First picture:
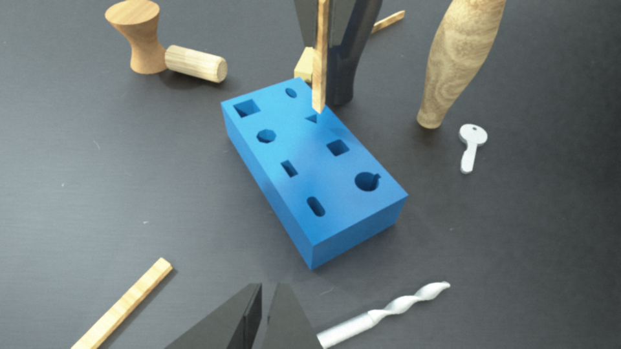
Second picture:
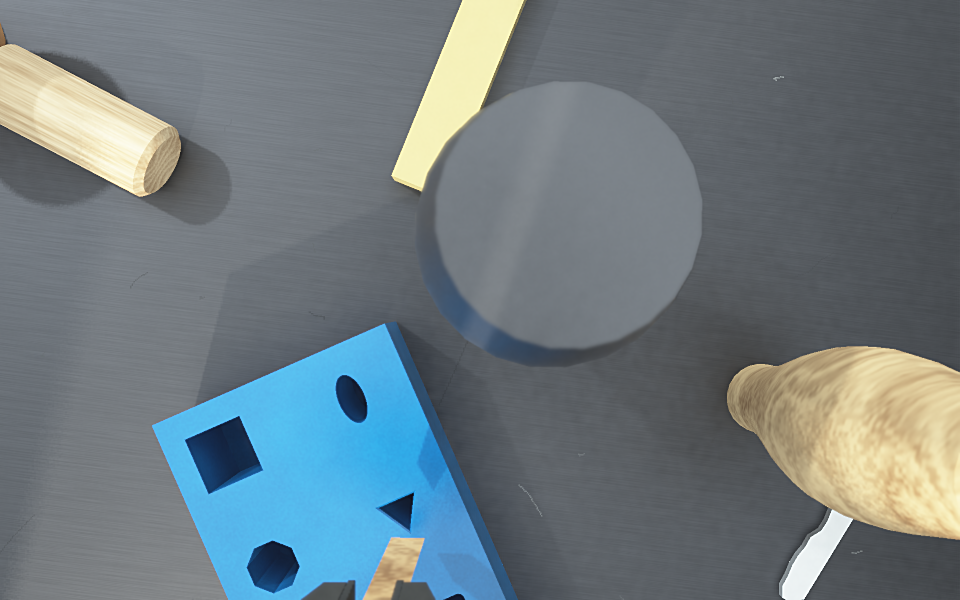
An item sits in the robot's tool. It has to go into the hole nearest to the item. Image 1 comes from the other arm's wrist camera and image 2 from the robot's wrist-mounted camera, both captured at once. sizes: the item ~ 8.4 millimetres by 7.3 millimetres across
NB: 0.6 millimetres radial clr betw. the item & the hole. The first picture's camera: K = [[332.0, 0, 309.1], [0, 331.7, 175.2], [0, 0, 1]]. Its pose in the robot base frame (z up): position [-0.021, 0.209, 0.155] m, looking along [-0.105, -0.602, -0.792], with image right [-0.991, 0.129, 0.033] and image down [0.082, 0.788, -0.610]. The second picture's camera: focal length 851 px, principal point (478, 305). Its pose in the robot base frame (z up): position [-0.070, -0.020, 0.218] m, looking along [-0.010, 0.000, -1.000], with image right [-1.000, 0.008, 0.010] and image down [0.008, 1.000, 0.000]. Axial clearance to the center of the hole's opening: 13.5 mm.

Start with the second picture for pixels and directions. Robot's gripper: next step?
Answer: Tilt the item's back end 2° right, pivoting on its tip. Roll it 24° counterclockwise, as seen from its back end. Move the item 2.9 mm left and 5.9 mm up in the image. Then push it straight in.
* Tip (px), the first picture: (319, 109)
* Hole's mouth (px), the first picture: (312, 118)
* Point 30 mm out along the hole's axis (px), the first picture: (314, 83)
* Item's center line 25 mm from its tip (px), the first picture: (319, 78)
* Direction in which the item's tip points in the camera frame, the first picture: [0.00, 0.59, 0.81]
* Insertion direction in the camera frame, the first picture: [-0.03, 0.61, 0.79]
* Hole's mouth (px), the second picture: (400, 510)
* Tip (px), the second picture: (408, 547)
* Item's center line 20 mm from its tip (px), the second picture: (397, 574)
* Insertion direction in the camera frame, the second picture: [-0.01, 0.00, 1.00]
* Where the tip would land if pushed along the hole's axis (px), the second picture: (411, 532)
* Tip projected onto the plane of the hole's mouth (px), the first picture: (318, 123)
